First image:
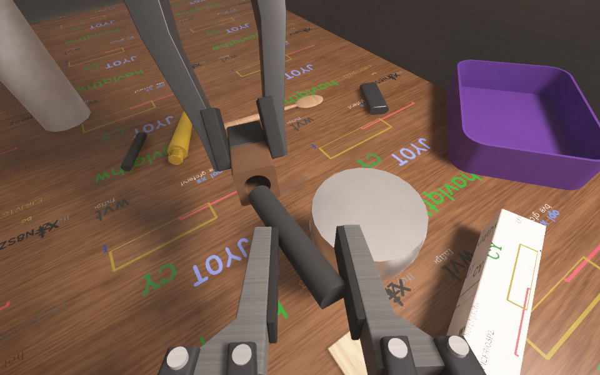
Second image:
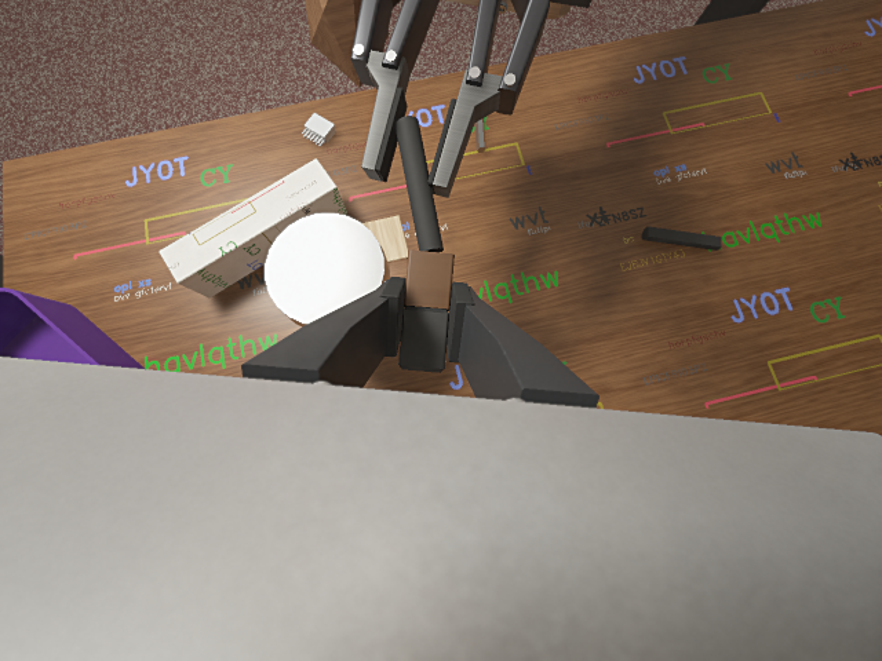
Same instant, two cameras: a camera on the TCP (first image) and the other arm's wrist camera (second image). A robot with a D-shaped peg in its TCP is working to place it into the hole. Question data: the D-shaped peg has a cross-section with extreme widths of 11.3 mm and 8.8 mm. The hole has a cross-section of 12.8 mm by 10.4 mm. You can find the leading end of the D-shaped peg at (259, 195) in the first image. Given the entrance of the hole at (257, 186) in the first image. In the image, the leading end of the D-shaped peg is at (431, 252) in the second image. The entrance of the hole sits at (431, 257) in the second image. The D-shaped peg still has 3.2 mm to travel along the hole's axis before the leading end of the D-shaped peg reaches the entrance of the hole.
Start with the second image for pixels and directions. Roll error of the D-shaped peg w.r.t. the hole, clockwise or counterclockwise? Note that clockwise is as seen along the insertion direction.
Clockwise

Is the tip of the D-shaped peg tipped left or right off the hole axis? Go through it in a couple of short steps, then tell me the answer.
Tip at (431, 252)
50 mm back along its center line: (411, 146)
If it were straight, that would be at (441, 144)
The difference has a component of 29.7 px left
At about 2.16 px/mm, that's 29.7 / 2.16 = 13.7 mm
Its back end leans asin(13.7 / 50) = 16° that way, so its tip points right
So: Right

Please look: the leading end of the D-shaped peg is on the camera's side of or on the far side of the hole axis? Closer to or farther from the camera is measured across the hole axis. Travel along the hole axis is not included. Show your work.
The second image: tip at (431, 252), hole at (431, 257)
The first image: tip at (259, 195), hole at (257, 186)
Let g be the gap along the axis, d the offset away from the second image's camera, and s the offset to the right in the second image
s ≈ 0.1 mm
In the second image it looks 2.4 mm out along the axis: 0.97 g - 0.23 d = 2.4
In the first image it looks 4.4 mm out along the axis: 0.61 g + 0.79 d + 0.03 s = 4.4
Solving: g = 3.2 mm, d = 3.1 mm
So: Far side

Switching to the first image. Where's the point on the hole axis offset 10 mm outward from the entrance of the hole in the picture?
(260, 199)

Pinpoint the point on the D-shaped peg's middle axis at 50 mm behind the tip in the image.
(317, 273)

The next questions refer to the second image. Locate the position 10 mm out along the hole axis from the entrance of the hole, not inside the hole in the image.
(433, 235)

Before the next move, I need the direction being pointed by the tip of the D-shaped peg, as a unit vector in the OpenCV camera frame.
[0.19, 0.98, -0.01]

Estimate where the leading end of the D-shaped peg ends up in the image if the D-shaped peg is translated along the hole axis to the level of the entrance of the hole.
(431, 259)

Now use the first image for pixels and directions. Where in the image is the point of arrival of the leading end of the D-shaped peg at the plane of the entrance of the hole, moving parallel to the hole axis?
(258, 191)
